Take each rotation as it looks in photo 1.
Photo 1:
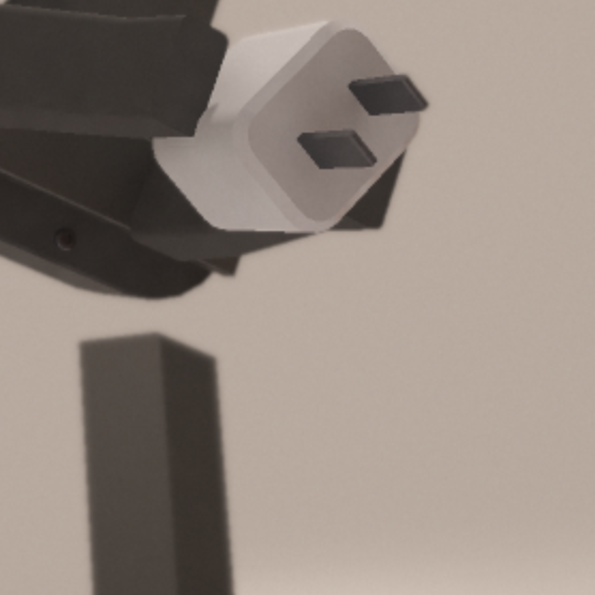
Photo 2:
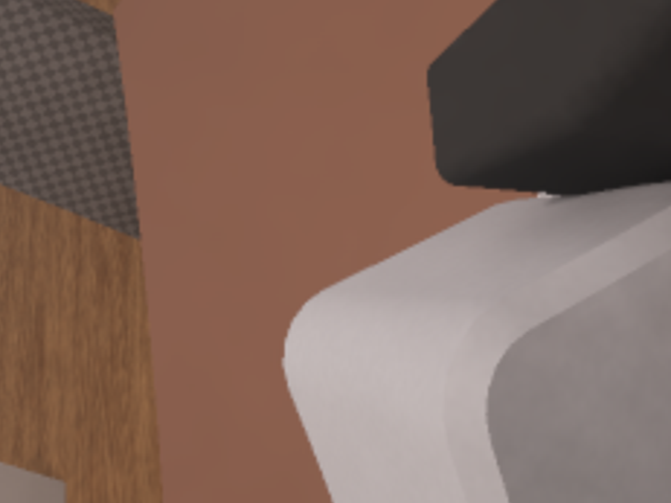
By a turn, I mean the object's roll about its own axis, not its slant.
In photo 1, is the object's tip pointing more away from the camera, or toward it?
Toward

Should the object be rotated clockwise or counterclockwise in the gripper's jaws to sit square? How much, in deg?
25.2° counterclockwise

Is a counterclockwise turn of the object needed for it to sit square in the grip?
Yes
